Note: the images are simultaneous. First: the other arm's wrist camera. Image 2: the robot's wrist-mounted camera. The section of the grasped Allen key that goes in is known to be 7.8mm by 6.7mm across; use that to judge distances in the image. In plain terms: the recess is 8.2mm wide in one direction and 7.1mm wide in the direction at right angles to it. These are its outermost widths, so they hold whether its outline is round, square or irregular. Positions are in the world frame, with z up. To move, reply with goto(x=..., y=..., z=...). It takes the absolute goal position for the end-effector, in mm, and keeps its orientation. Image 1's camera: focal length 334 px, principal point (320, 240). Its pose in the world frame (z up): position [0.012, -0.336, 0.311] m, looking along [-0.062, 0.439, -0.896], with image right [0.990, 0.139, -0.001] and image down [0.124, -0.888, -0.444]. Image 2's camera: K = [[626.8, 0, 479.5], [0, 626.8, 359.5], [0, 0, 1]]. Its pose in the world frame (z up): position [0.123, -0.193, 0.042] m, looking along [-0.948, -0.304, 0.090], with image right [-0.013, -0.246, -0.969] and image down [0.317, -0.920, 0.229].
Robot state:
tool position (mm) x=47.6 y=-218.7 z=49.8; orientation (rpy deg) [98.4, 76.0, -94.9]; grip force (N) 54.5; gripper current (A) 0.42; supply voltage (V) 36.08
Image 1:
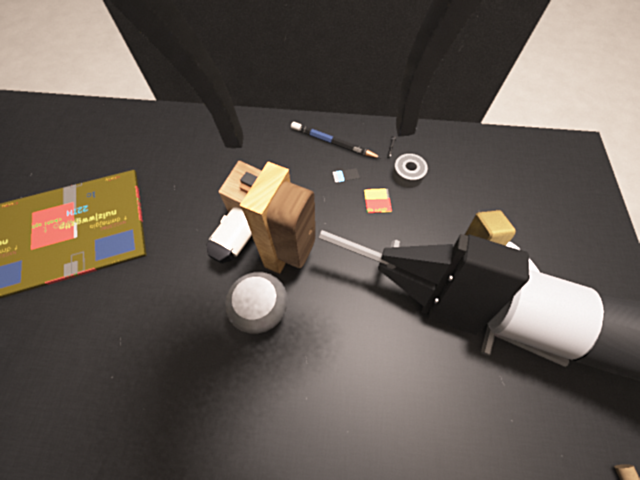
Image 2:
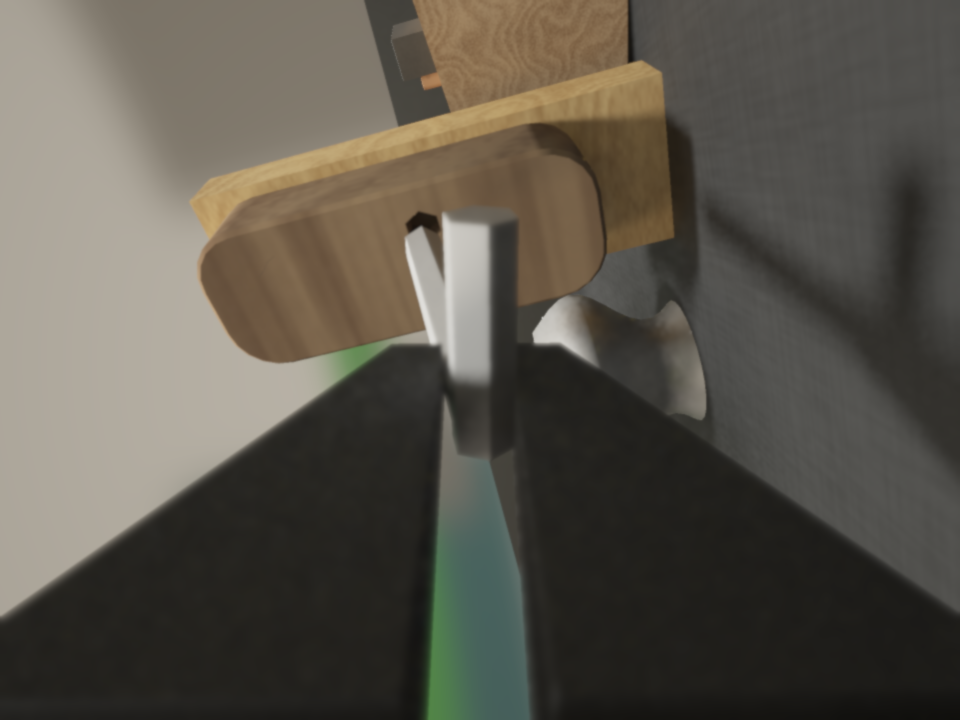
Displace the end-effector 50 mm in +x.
goto(x=97.6, y=-218.7, z=49.8)
